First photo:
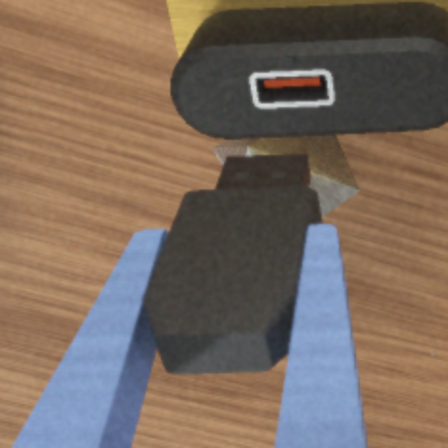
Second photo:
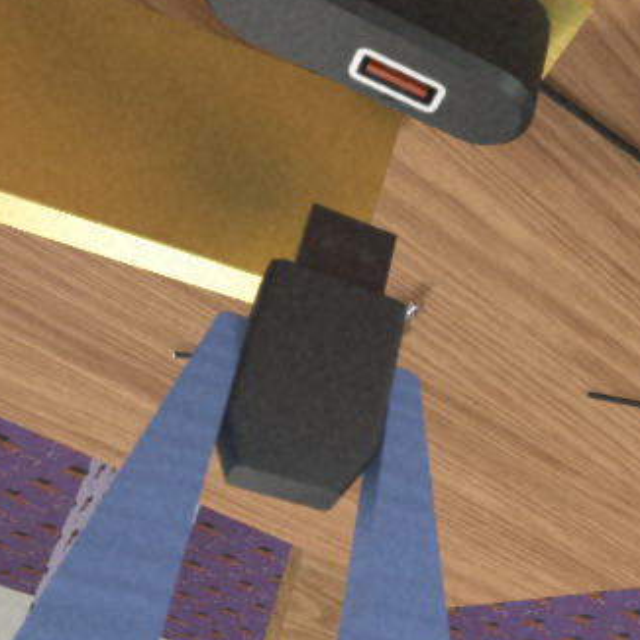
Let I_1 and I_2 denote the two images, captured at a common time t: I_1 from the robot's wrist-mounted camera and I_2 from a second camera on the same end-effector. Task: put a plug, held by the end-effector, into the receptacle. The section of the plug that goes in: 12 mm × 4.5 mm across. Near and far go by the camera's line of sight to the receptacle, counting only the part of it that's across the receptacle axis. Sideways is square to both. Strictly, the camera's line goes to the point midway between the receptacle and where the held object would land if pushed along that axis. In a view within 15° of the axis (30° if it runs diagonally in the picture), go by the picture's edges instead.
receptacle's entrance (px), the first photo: [292, 89]
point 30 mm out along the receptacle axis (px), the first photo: [268, 171]
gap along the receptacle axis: 28 mm
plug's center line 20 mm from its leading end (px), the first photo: [245, 248]
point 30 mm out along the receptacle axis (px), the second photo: [348, 236]
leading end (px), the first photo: [269, 167]
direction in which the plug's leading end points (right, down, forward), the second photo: [0.08, -0.84, 0.54]
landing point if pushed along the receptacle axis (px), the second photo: [397, 81]
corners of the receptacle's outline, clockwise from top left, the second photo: [364, 52], [440, 89], [429, 108], [354, 72]
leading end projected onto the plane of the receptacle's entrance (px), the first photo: [292, 89]
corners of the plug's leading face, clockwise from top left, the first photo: [226, 155], [307, 152], [311, 178], [231, 181]
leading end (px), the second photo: [351, 227]
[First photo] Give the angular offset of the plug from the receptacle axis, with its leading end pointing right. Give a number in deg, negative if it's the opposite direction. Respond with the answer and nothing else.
0
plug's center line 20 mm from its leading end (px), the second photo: [320, 346]
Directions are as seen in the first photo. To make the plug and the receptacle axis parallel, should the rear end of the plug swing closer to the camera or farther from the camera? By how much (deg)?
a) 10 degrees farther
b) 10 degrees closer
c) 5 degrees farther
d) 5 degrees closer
d
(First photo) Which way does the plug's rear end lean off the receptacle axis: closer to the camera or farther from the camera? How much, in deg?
5 degrees farther
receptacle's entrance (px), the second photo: [397, 81]
